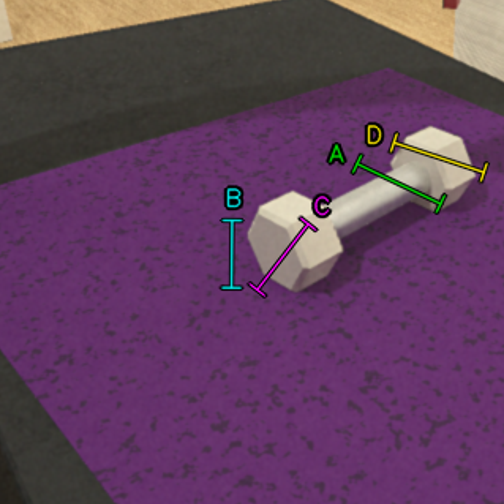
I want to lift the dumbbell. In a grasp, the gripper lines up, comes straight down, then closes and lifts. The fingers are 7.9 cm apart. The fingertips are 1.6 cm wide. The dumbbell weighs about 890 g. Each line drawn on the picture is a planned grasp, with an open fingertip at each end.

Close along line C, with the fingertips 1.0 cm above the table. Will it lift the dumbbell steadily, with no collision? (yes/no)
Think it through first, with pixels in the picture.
Open fingertips: (257, 289) and (308, 224)
Way in: clear.
The fingers overlap it by 3.9 cm from their tips.
Width at the pads: 4.1 cm
Once gripped, the pads press on it about 10° from head-on.
Weight: about 890 g
Center of mass: (368, 202), 6.6 cm horizontally from the middle of where it's gripped
That's more twist than the pads can resist.
Answer: no
